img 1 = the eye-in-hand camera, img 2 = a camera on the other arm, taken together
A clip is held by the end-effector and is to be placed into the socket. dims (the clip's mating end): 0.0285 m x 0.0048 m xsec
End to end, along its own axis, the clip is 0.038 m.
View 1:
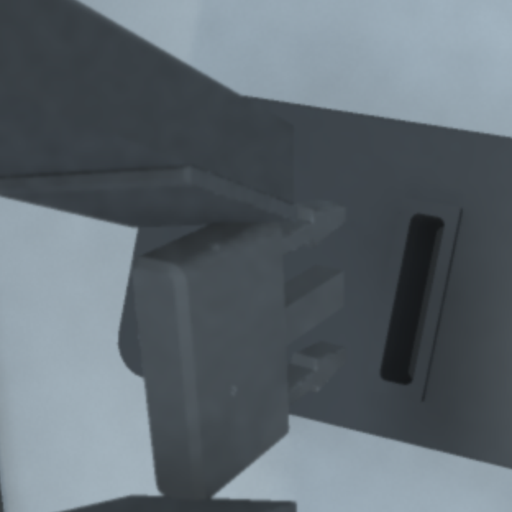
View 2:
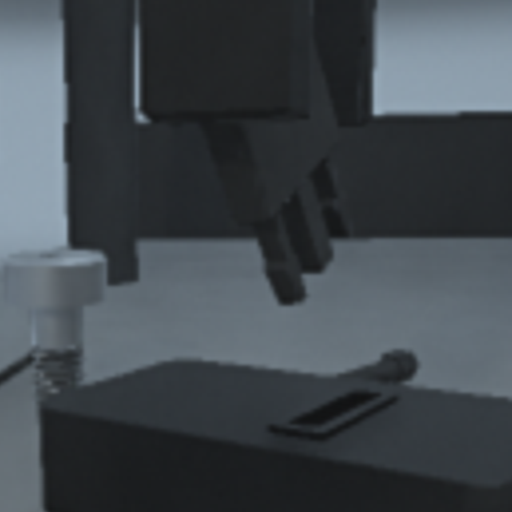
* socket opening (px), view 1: (411,299)
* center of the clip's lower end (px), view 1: (331,284)
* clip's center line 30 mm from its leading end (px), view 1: (208,363)
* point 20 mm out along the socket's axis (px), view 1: (374,291)
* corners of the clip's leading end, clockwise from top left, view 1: (316,199), (345,204), (346,363), (319,356)
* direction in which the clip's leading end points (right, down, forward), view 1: [0.41, -0.40, 0.82]
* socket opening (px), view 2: (337,407)
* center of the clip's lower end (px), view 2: (317,267)
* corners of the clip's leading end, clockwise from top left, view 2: (332,233), (354,231), (301,304), (277,305)
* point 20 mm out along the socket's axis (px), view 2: (340,302)
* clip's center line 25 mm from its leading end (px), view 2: (279,142)
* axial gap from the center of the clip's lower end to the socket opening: 26.4 mm
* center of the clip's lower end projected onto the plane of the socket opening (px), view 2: (314,404)
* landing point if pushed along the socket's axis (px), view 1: (387,295)
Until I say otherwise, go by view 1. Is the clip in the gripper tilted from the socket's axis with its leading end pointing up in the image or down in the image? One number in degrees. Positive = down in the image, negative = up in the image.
-25
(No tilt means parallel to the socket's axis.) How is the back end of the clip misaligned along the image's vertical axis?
Tilted down
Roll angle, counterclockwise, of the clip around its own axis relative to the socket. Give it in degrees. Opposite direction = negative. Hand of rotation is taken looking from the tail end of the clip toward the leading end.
0
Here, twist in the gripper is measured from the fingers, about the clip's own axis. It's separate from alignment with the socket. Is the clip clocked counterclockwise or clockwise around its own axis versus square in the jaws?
clockwise
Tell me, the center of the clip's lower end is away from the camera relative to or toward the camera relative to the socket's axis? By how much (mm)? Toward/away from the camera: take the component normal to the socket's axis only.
away, 4.6 mm
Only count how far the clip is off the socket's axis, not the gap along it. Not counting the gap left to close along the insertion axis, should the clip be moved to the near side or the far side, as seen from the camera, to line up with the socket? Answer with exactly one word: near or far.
near
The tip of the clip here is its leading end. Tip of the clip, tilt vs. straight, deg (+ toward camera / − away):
7°
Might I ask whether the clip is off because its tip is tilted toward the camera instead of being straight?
Yes
